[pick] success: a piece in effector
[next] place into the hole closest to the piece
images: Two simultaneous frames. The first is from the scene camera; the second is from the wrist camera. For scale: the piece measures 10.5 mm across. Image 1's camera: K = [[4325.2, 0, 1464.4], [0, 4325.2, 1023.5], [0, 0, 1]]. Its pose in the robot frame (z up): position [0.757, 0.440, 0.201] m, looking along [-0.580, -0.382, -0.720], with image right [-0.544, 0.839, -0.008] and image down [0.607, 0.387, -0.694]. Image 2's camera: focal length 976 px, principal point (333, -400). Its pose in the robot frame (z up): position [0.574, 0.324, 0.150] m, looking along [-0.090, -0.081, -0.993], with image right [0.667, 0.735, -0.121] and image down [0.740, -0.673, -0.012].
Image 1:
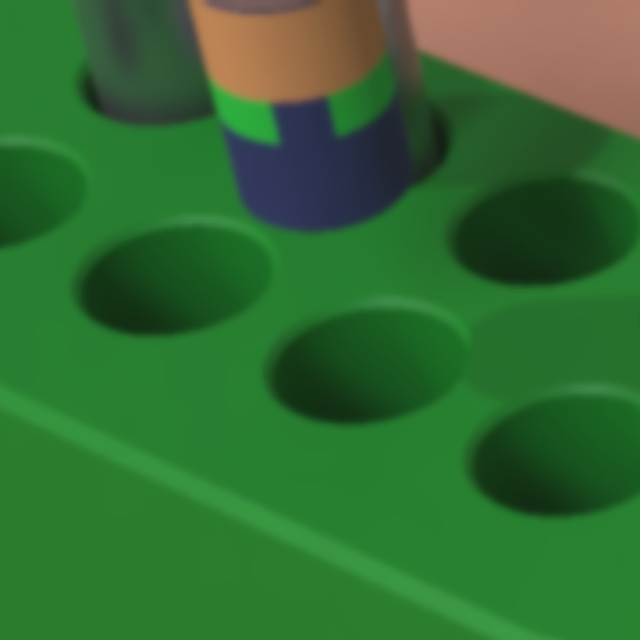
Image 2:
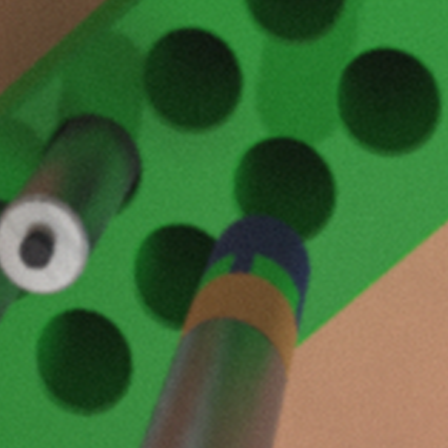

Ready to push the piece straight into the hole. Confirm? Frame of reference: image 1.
Yes. It's lined up and straight, so guide it straight in.
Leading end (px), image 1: (328, 185)
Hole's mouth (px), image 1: (368, 359)
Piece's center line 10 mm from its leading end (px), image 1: (294, 44)
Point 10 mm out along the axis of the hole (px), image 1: (337, 227)
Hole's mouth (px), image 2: (282, 189)
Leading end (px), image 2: (261, 262)
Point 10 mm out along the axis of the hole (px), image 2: (266, 244)
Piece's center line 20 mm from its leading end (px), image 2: (216, 418)
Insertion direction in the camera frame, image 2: [0.12, 0.01, 0.99]
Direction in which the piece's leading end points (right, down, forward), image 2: [0.12, 0.01, 0.99]
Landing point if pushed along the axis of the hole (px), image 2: (283, 189)
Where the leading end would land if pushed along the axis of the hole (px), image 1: (369, 360)

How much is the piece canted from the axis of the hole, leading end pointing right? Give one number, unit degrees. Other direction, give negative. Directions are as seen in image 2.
0.0

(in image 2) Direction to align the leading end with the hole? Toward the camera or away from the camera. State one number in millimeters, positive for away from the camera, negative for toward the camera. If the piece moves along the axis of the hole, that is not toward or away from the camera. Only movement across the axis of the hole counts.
0
